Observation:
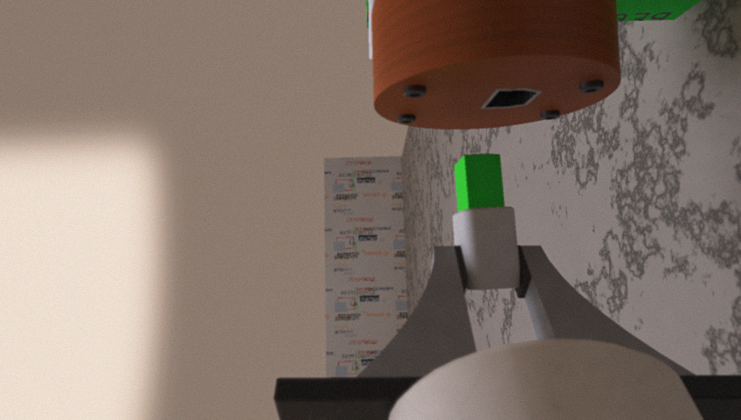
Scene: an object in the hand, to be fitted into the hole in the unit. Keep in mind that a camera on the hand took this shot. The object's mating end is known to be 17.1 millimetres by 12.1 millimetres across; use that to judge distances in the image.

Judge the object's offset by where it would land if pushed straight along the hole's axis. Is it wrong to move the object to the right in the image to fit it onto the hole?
No
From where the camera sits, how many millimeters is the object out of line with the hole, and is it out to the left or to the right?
11.4 mm, to the left
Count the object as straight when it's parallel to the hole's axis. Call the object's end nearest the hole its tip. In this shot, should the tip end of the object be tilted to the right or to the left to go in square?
It should be tilted to the right.
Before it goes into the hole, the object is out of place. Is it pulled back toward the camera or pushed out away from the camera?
Pushed out
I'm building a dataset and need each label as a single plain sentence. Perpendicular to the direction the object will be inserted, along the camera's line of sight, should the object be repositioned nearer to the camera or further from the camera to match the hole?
It should be repositioned nearer to the camera.
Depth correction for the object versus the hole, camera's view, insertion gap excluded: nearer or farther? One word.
nearer
